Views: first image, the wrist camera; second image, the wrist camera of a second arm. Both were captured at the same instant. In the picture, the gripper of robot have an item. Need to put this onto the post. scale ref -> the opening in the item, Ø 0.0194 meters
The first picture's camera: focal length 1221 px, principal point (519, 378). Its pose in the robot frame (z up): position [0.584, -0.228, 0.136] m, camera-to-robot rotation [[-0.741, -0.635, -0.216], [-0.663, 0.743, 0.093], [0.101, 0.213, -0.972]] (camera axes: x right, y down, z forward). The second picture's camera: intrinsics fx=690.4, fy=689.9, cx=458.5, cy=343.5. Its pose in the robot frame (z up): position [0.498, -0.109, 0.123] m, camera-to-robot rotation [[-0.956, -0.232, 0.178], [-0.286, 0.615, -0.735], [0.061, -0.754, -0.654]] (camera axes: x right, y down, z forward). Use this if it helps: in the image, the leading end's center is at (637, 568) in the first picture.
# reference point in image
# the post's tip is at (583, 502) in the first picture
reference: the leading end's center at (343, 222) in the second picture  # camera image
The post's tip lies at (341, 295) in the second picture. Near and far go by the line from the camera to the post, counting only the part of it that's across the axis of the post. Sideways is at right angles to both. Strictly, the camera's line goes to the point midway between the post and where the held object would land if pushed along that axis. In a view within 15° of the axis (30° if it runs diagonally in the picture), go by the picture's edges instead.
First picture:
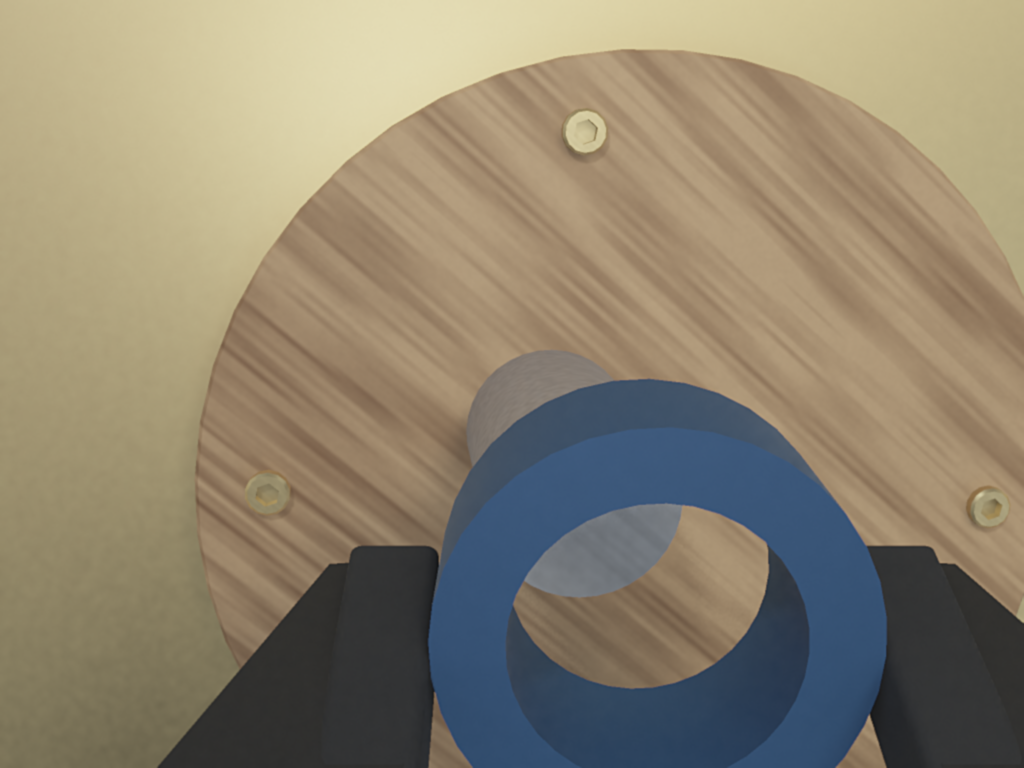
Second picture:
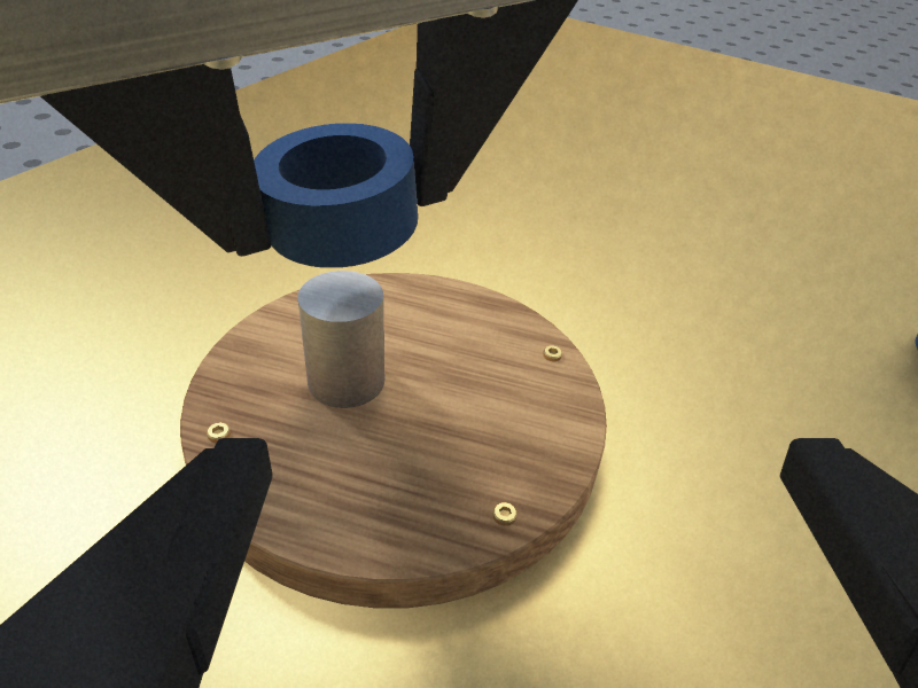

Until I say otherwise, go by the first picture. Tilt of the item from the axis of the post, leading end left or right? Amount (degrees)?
Right, 6°
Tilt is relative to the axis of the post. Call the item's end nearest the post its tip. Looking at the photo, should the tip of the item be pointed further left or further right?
It should be pointed further left.
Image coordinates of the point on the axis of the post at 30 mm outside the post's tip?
(655, 648)
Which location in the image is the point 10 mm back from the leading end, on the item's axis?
(652, 626)
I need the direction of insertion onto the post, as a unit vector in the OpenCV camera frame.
[-0.10, -0.21, 0.97]
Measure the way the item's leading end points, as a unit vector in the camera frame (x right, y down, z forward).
[0.00, -0.23, 0.97]
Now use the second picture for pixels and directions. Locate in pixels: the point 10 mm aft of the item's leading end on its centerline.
(335, 177)
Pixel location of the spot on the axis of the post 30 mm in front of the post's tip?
(332, 162)
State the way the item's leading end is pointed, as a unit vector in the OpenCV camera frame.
[0.02, 0.72, 0.70]
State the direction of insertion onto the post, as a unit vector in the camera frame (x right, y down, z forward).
[-0.06, 0.75, 0.65]
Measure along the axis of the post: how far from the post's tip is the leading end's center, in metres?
0.017 m
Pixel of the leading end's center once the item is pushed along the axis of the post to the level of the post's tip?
(347, 292)
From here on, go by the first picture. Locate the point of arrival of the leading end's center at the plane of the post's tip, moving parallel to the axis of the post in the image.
(600, 498)
